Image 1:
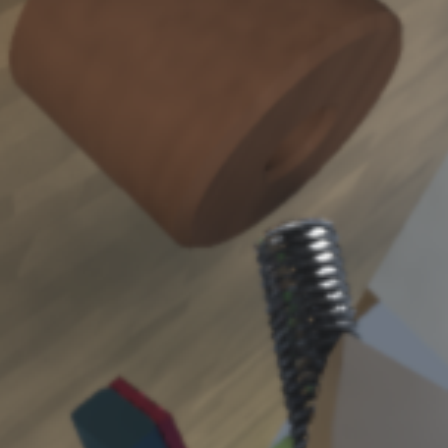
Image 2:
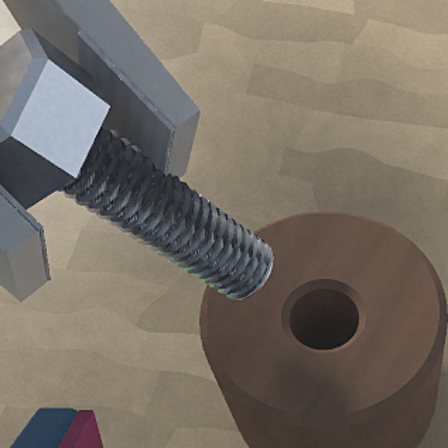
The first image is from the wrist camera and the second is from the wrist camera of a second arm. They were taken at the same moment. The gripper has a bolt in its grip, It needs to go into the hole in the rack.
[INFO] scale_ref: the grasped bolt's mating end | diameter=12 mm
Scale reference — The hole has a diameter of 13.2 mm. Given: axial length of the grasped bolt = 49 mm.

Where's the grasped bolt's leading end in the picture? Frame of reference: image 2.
(249,271)
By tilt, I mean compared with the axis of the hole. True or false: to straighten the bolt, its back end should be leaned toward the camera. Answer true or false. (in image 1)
false
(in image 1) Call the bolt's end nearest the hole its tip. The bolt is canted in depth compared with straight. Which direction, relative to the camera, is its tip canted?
Away from the camera
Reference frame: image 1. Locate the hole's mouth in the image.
(300,143)
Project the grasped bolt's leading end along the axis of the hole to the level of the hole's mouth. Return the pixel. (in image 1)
(241,184)
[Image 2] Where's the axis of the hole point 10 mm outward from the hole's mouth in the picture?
(319,287)
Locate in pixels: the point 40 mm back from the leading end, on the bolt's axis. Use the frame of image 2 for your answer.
(48,135)
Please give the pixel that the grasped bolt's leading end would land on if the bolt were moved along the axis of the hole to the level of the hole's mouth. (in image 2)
(258,303)
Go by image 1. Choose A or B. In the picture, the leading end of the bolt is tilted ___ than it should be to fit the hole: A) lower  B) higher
B
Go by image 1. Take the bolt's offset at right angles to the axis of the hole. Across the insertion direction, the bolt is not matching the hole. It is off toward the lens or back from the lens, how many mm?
Toward the lens, 7.4 mm.
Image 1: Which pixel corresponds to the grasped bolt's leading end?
(295,235)
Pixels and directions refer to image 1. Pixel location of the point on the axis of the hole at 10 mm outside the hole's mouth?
(347,188)
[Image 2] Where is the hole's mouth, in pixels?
(323,315)
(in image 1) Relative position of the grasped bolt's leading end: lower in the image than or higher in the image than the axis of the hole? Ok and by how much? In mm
lower, 10.2 mm
